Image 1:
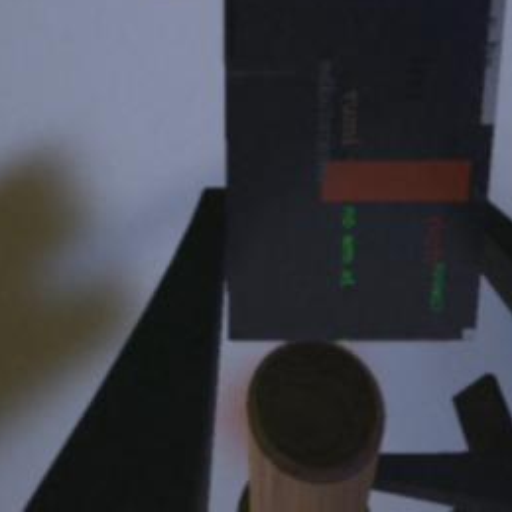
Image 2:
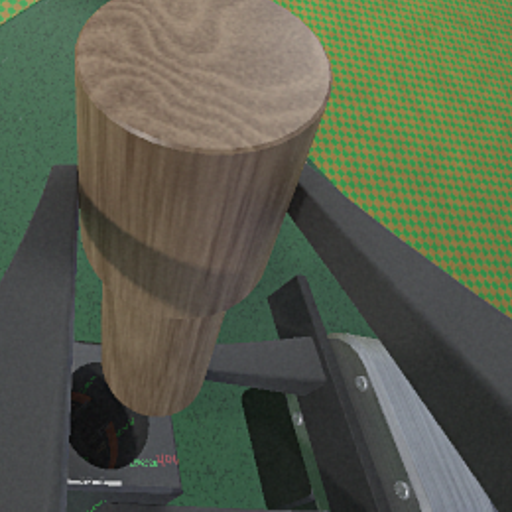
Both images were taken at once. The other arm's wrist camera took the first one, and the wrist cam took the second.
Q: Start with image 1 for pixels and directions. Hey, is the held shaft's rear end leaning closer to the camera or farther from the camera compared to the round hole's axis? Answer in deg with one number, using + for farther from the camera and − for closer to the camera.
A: 21
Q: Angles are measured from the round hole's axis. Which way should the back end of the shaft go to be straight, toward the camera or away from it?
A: Toward the camera, by 21°.
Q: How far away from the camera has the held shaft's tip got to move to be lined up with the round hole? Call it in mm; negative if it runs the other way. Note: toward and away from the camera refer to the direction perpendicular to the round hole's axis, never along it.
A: 4
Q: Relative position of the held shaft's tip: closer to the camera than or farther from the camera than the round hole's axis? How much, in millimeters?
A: closer, 4 mm
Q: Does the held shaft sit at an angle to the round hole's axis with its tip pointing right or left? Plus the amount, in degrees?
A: right, 2°
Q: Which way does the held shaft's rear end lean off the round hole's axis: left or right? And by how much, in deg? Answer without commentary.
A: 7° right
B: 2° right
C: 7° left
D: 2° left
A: D
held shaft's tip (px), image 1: (315, 399)
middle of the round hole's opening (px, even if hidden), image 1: (336, 265)
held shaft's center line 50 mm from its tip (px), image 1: (306, 496)
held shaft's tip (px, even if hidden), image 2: (152, 360)
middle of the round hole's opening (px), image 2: (105, 412)
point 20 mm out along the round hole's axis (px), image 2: (130, 388)
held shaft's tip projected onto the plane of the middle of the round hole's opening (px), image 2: (114, 399)
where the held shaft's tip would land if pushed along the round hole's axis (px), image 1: (318, 274)
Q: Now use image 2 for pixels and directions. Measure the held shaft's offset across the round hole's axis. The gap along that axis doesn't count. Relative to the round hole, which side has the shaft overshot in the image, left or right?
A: Right
